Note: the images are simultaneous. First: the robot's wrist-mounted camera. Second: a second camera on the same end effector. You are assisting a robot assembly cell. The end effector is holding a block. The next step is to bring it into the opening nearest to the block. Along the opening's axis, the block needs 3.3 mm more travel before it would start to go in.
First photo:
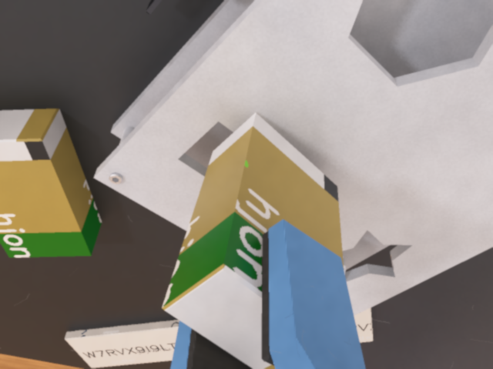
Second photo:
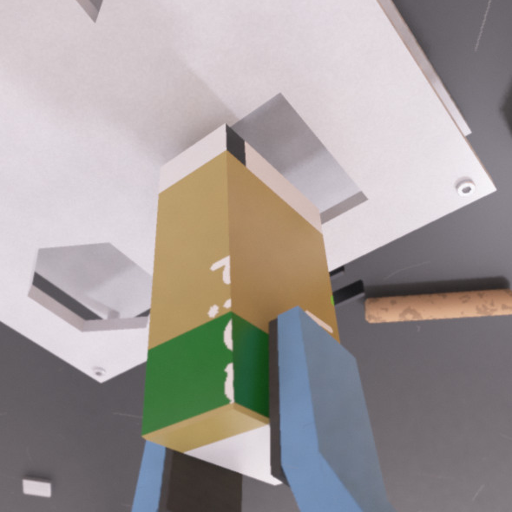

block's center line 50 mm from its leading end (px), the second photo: [253, 376]
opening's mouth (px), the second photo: [291, 171]
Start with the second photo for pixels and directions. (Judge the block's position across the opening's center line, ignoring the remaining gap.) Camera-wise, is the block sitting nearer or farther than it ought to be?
farther
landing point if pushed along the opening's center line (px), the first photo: [275, 161]
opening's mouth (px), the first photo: [241, 171]
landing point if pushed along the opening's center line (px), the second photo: [243, 179]
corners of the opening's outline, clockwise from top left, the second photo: [209, 141], [280, 92], [368, 199], [301, 235]
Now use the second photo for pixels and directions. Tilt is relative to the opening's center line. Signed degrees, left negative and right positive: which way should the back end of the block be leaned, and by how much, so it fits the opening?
-5°
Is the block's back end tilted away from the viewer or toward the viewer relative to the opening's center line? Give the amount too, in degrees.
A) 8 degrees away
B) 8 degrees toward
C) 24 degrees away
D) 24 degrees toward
A
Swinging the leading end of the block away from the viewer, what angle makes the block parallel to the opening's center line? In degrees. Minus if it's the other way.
8
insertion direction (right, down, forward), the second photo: [0.05, -0.70, 0.72]
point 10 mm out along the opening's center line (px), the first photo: [240, 191]
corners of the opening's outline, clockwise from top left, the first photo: [177, 159], [218, 121], [302, 182], [260, 213]
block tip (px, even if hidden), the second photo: [243, 187]
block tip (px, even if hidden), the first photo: [275, 167]
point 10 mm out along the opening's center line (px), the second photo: [292, 196]
